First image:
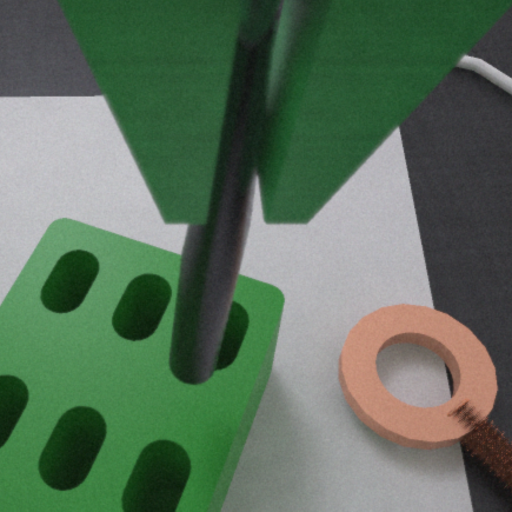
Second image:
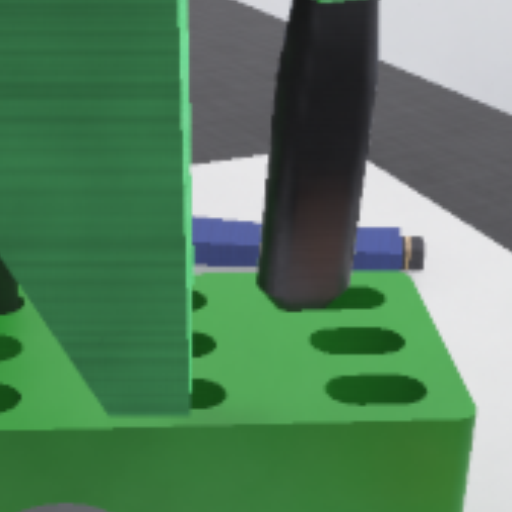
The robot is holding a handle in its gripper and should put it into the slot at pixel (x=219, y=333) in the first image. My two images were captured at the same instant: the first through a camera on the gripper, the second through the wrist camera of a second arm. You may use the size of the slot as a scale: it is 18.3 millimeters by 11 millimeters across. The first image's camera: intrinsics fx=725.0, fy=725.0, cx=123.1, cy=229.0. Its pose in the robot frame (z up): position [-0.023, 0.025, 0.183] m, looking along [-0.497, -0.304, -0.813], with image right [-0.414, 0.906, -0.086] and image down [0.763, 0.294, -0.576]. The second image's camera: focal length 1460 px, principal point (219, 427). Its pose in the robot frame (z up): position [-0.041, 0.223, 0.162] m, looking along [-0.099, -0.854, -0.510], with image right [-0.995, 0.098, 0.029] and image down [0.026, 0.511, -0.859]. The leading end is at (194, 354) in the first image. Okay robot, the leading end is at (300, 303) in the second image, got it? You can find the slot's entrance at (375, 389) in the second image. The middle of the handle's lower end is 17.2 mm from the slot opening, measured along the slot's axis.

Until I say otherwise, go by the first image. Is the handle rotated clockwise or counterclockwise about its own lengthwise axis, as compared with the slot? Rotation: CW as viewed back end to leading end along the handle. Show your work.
Across its leading end, its midline runs from (181, 351) to (208, 358)
Matched to the slot, that would run from (182, 349) to (207, 360)
So it's rolled about 8° counterclockwise
Answer: counterclockwise
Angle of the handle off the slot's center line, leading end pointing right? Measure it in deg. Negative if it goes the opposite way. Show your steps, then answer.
Leading end at (194, 354)
50 mm back along its center line: (224, 196)
If it were straight, that would be at (192, 196)
The difference has a component of 31.6 px right
At about 7.32 px/mm, that's 31.6 / 7.32 = 4.3 mm
Its back end leans asin(4.3 / 50) = 5° that way, so its leading end points left
Answer: -5
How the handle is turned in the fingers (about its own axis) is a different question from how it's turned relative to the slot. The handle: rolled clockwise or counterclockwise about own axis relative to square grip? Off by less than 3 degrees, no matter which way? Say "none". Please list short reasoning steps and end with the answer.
Across its leading end, its midline runs from (181, 351) to (208, 358)
Square in the fingers, that would run from (181, 354) to (208, 354)
So it's rolled about 16° clockwise
Answer: clockwise
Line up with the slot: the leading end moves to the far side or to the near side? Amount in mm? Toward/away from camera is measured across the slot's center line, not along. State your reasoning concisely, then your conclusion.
The first image: leading end at (194, 354), slot at (219, 333)
The second image: leading end at (300, 303), slot at (375, 389)
Let g be the gap along the axis, d the offset away from the first image's camera, and s the offset to the right in the first image
s ≈ -4.9 mm
In the first image it looks -4.3 mm out along the axis: 0.46 g + 0.89 d + 0.03 s = -4.3
In the second image it looks 13.5 mm out along the axis: 0.88 g + 0.26 d - 0.4 s = 13.5
Solving: g = 17.1 mm, d = -13.5 mm
Answer: far side, 13.5 mm
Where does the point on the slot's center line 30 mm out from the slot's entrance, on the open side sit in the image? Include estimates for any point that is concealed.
(222, 260)
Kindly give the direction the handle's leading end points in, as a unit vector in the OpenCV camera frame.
[0.00, 0.58, 0.82]
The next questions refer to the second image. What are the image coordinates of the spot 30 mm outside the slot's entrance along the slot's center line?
(390, 232)
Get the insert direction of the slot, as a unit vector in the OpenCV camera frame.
[-0.03, 0.86, 0.51]
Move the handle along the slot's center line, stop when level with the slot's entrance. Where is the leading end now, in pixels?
(295, 391)
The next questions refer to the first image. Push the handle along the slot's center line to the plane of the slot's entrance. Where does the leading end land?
(195, 389)
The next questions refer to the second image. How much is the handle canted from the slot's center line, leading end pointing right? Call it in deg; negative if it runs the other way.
-3
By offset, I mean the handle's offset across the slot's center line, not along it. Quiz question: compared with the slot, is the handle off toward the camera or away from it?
Toward it
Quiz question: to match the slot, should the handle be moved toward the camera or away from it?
Away from it
